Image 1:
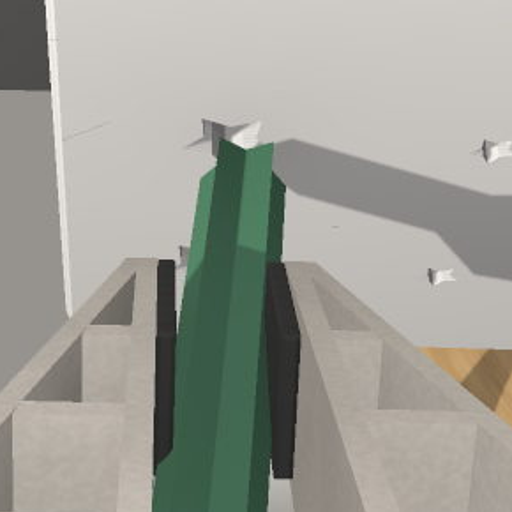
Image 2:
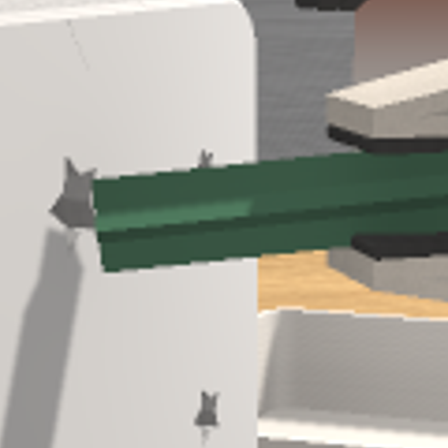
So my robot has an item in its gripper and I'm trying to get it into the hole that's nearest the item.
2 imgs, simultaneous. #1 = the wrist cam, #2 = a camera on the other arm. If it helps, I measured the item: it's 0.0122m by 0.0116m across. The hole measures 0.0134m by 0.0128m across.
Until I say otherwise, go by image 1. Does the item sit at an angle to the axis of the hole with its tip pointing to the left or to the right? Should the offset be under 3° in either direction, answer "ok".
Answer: Right

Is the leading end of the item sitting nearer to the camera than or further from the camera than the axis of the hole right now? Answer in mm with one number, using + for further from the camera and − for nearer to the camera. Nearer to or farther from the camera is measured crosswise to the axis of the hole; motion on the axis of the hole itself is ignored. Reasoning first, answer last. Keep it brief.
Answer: Image 1: tip at (244, 170), hole at (229, 142)
Image 2: tip at (98, 224), hole at (76, 204)
Let g be the gap along the axis, d the offset away from image 1's camera, and s the offset to the right in image 1
s ≈ 2.1 mm
In image 1 it looks 4.0 mm out along the axis: 0.84 g + 0.55 d = 4.0
In image 2 it looks 2.9 mm out along the axis: 0.87 g - 0.47 d + 0.12 s = 2.9
Solving: g = 3.8 mm, d = 1.4 mm
Answer: +1.4

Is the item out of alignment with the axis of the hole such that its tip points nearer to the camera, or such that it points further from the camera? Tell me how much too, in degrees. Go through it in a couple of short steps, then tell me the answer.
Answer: If it were straight, the item would be seen about 58° from end-on
It's seen about 33° from end-on
Its back end leans 58 - 33 = 25° nearer to the camera, so its tip points further from the camera
Answer: Further, 25°

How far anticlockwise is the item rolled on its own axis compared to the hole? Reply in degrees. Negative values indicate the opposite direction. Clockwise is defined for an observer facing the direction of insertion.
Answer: +1
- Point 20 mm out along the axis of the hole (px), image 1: (229, 266)
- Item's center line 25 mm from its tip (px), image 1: (233, 277)
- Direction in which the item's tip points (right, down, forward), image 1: [0.11, -0.57, 0.82]
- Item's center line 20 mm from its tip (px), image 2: (252, 207)
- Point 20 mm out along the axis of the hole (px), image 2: (215, 213)
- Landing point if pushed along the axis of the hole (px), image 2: (71, 222)
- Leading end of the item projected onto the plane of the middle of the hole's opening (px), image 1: (243, 147)
